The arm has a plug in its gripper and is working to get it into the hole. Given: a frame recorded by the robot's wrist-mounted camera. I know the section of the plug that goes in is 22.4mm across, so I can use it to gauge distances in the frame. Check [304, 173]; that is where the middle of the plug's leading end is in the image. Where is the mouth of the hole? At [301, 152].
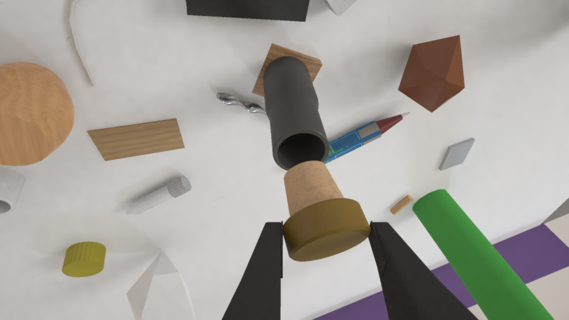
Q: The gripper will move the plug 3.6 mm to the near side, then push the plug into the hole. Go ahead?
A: Not yet. That move goes the wrong way. Tilt the plug's tail end 7° left and 15° to the near side, pivoting on its leading end. Shift the plug 3.6 mm to the far side. Then push it straight in.

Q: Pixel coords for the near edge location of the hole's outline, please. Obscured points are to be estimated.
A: [297, 133]

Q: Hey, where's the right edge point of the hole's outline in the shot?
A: [325, 147]

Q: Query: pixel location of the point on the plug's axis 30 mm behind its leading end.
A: [329, 241]

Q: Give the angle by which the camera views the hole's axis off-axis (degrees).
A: 41°

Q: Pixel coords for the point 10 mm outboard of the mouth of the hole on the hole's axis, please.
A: [304, 166]

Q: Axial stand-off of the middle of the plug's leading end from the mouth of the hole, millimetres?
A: 17.9 mm

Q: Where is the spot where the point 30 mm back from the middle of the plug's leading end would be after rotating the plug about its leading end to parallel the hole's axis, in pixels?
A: [317, 234]

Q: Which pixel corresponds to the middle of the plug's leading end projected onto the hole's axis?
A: [306, 179]

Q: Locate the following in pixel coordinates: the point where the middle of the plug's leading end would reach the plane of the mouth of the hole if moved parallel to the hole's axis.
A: [299, 147]
